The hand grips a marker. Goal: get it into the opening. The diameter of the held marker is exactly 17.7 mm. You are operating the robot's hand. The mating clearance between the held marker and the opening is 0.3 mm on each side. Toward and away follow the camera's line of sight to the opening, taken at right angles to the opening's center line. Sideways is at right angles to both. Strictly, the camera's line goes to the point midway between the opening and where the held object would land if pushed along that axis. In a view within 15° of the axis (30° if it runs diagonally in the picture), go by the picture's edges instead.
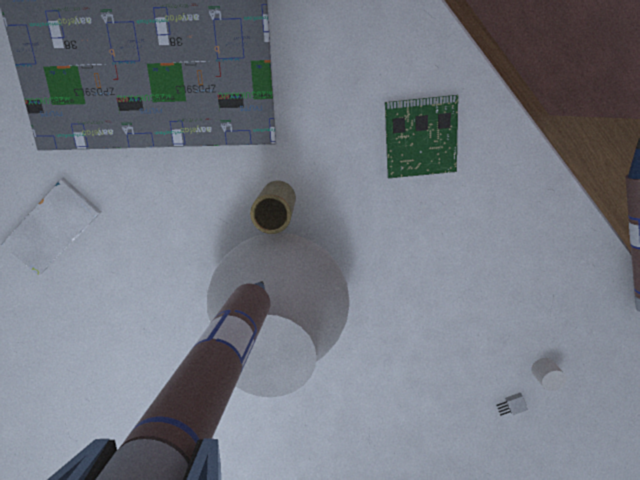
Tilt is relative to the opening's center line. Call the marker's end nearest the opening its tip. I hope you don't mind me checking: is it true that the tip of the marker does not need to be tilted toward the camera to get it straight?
No
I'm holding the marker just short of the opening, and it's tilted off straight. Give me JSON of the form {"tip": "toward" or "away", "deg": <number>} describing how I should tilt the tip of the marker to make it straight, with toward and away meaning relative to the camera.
{"tip": "toward", "deg": 3}
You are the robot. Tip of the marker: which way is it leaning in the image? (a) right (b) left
a
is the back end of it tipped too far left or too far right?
left
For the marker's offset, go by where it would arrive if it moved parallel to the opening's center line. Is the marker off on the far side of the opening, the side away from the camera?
Yes
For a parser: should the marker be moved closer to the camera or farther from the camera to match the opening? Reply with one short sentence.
It should be moved closer to the camera.
